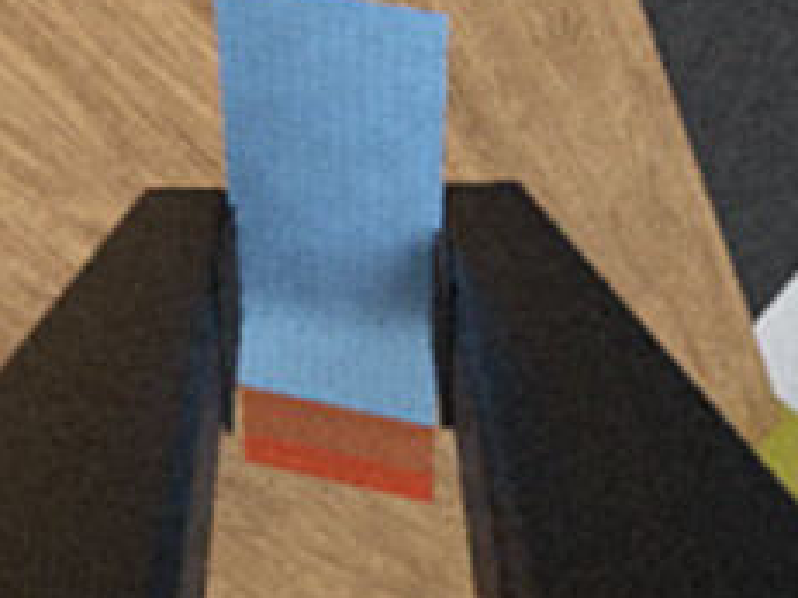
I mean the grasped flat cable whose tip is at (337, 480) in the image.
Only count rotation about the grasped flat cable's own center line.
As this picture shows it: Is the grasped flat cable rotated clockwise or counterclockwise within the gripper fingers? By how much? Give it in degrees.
16° clockwise
